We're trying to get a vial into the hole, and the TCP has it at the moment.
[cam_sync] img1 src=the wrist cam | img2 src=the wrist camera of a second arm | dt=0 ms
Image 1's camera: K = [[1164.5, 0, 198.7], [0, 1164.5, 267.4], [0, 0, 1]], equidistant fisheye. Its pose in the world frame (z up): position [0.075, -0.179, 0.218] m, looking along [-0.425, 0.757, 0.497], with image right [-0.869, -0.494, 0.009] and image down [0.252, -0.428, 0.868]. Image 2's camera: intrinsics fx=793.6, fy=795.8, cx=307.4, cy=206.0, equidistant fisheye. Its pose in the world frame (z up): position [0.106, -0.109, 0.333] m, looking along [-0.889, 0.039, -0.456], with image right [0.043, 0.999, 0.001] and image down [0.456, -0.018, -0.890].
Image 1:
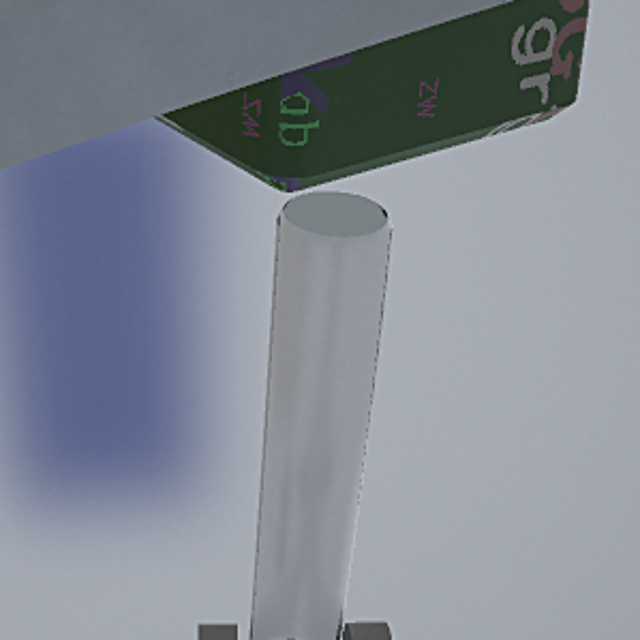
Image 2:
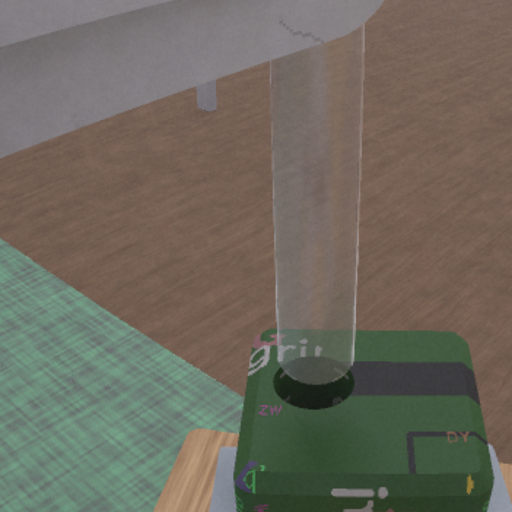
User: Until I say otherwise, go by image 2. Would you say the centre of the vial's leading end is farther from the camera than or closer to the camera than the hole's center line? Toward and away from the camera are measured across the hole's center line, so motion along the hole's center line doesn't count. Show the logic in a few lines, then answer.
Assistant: Image 2: tip at [315, 361], hole at [313, 381]
Image 1: tip at [335, 213], hole at [391, 114]
Let g be the gap along the axis, d the offset away from image 2's camera, and s the offset to the right in image 2
s ≈ 0.3 mm
In image 2 it looks 2.8 mm out along the axis: 0.75 g + 0.66 d = 2.8
In image 1 it looks 9.3 mm out along the axis: 0.93 g - 0.24 d - 0.26 s = 9.3
Solving: g = 8.6 mm, d = -5.6 mm
So: Closer

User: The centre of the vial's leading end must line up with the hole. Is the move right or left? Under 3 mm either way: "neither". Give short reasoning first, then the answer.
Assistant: Tip at [315, 361], hole at [313, 381]
Gap along the axis ≈ 8.6 mm
Pushed straight in, it lands at [315, 406]
Its miss has a component of 2.1 px right
Scale that way ≈ 6.77 px/mm
Offset = 2.1 / 6.77 = 0.3 mm
So: neither

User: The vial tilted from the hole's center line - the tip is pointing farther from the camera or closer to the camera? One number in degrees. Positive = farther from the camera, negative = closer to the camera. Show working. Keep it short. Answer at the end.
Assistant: If it were straight, the vial would be seen about 50° from end-on
It's seen about 49° from end-on
Its rear end leans 50 - 49 = 1° closer to the camera, so its tip points farther from the camera
So: 1
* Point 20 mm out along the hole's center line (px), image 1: [373, 307]
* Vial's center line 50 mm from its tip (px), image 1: [297, 613]
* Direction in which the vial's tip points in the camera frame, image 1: [0.02, -0.88, -0.48]
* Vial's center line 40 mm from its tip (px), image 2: [316, 87]
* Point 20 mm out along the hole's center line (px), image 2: [314, 271]
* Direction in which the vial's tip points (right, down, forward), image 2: [0.00, 0.87, 0.49]
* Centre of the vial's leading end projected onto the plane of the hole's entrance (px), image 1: [341, 124]
